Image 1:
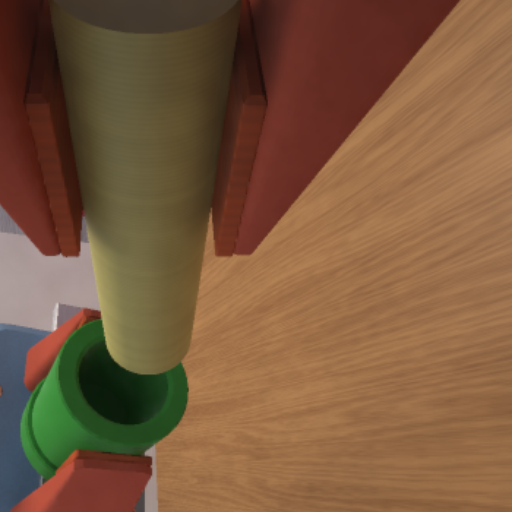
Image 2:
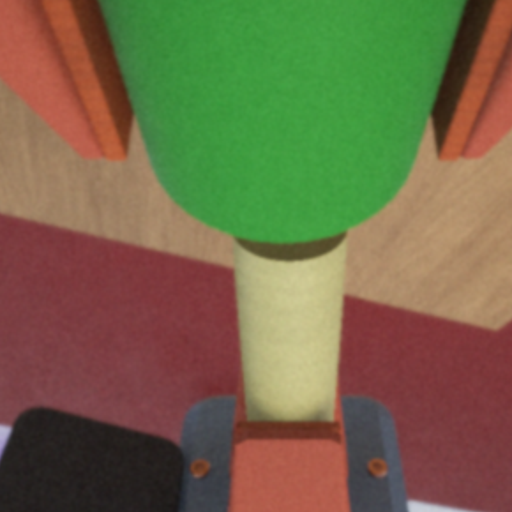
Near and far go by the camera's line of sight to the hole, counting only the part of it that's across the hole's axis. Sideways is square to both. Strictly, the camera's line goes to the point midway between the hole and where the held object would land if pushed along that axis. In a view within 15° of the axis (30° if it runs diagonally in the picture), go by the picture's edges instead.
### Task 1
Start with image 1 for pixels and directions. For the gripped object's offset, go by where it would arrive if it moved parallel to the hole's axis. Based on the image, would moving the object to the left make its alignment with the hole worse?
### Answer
Yes

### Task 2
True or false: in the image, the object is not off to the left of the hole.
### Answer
False

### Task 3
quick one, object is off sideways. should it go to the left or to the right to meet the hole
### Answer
to the right

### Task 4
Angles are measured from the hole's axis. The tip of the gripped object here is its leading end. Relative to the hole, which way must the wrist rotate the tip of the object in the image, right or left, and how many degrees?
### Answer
Left, 18 degrees

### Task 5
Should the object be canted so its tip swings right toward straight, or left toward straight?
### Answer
Left

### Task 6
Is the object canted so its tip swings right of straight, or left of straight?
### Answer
Right
